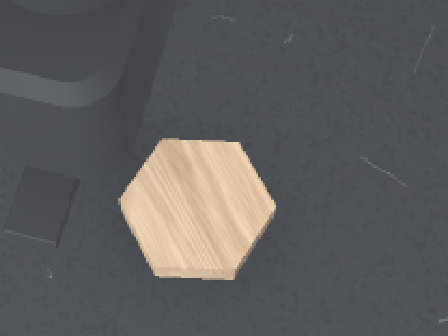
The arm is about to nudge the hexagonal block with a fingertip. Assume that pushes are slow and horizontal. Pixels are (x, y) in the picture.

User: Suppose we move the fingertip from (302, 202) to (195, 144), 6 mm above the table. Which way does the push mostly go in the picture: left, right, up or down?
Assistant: left

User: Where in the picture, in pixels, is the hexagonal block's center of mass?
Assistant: (197, 208)

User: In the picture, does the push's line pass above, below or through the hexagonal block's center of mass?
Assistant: Above it

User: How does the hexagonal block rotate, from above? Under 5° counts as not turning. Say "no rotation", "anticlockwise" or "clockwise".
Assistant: anticlockwise
